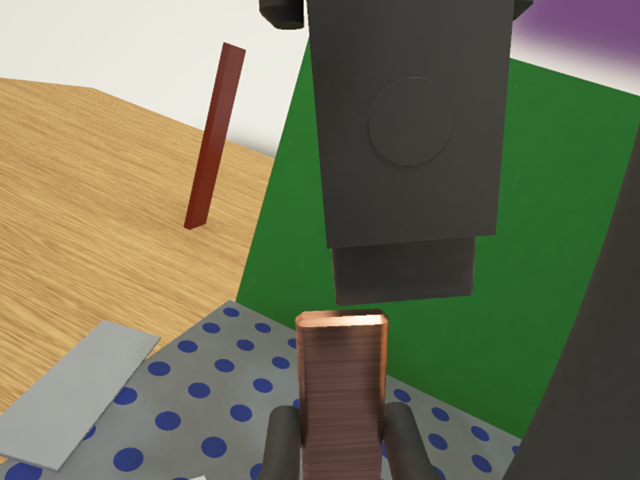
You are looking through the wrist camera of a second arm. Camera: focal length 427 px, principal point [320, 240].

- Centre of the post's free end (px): [342, 313]
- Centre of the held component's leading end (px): [398, 284]
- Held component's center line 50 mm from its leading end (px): [395, 22]
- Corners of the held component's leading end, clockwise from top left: [333, 275], [453, 265], [474, 296], [336, 307]
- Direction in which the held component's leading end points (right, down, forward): [0.08, 0.92, 0.38]
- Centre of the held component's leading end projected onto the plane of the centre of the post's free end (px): [398, 289]
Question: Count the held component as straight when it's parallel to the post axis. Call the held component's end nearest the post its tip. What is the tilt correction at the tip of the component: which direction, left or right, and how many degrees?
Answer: Left, 4°
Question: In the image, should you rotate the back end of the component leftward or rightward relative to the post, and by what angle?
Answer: Rightward, 4°
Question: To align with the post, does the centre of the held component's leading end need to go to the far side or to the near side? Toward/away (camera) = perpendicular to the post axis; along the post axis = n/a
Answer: Near side
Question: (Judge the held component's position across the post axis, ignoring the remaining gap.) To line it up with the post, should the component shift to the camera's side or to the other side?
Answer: the camera's side
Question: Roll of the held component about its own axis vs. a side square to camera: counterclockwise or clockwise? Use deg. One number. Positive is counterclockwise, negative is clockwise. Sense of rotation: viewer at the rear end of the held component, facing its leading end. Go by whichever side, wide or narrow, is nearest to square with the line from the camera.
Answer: 10
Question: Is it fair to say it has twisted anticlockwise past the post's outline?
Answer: No
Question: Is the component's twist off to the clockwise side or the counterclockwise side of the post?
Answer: clockwise
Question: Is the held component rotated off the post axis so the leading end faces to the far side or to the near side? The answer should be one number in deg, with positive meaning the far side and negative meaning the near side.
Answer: 1
